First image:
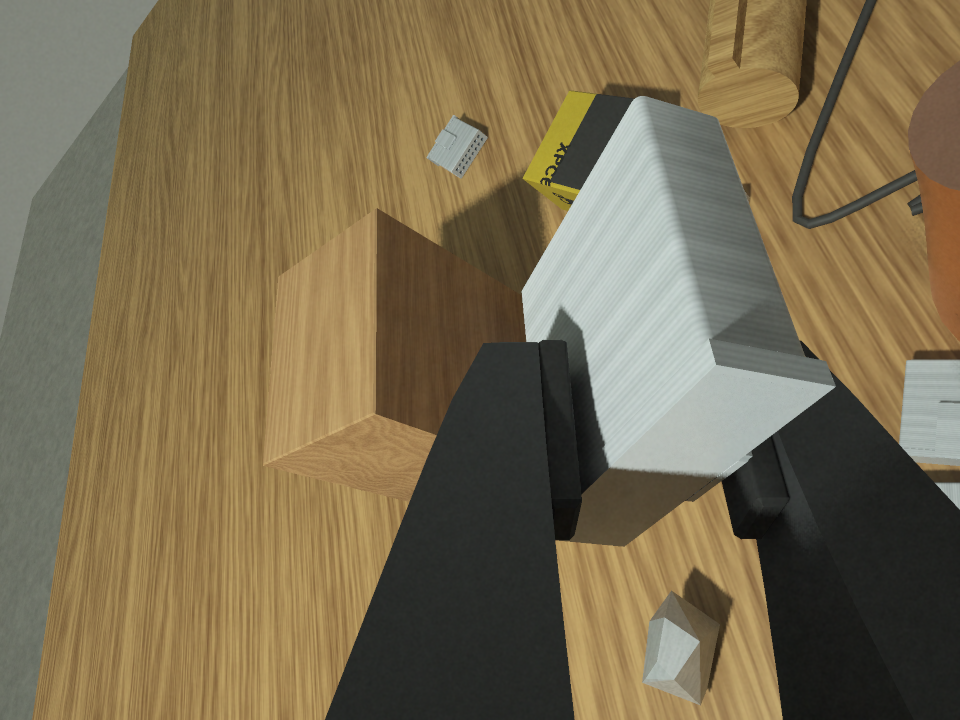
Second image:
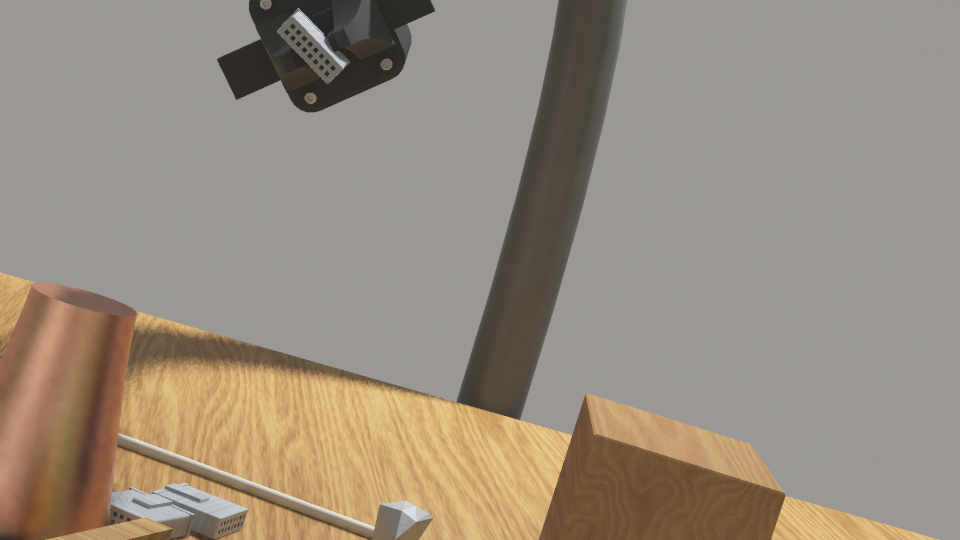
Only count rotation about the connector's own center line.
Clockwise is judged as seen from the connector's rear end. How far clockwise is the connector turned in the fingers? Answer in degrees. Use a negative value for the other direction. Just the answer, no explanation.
19
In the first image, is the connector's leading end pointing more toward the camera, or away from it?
away
